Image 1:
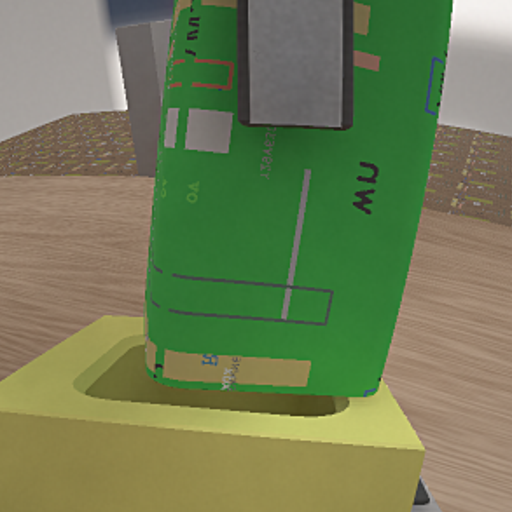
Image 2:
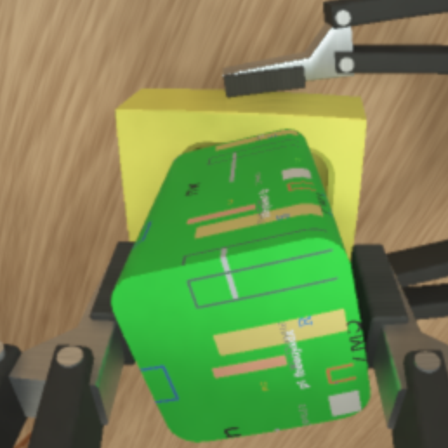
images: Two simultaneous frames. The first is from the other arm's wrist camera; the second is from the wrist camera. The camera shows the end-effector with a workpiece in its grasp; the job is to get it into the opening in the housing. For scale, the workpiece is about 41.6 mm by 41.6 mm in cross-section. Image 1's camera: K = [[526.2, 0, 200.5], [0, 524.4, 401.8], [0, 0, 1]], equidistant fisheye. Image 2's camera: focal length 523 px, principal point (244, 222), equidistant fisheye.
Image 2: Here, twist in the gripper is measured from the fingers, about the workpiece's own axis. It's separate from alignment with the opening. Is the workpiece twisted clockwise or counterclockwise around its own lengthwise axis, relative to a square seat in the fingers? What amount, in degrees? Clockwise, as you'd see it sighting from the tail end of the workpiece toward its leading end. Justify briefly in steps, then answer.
Across its leading end, its midline runs from (184, 220) to (318, 190)
Square in the fingers, that would run from (182, 204) to (319, 206)
So it's rolled about 15° counterclockwise
So: counterclockwise, 15°
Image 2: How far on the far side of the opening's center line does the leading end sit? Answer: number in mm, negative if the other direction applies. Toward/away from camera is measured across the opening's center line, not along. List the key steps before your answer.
Image 2: leading end at (250, 205), opening at (254, 216)
Image 1: leading end at (250, 344), opening at (218, 365)
Let g be the gap along the axis, d the offset away from image 2's camera, and s the offset to the right in image 2
s ≈ -2.0 mm
In image 2 it looks -2.9 mm out along the axis: 0.49 g + 0.87 d + 0.01 s = -2.9
In image 1 it looks 4.6 mm out along the axis: 0.96 g + 0.09 d - 0.27 s = 4.6
Solving: g = 4.8 mm, d = -6.0 mm
So: -6.0
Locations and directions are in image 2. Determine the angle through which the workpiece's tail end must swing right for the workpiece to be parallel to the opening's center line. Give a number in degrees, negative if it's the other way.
-6
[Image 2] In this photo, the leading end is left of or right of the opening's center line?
left
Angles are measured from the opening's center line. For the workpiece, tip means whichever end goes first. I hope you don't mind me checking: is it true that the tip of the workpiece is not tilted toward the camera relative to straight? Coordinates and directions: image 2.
Yes
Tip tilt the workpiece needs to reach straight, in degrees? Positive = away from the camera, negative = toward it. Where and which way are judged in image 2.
-6°
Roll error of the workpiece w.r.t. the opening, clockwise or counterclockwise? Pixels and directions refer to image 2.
counterclockwise
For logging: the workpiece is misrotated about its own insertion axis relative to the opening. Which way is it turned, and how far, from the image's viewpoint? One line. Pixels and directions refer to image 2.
counterclockwise 15 degrees
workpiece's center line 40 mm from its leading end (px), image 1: (281, 138)
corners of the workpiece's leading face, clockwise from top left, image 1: (143, 304), (317, 317), (388, 399), (146, 387)
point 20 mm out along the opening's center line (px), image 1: (223, 264)
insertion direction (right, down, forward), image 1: [-0.04, 0.94, 0.35]
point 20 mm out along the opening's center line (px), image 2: (245, 249)
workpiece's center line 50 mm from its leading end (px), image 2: (249, 294)
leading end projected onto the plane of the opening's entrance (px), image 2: (252, 198)
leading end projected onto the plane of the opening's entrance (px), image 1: (249, 367)
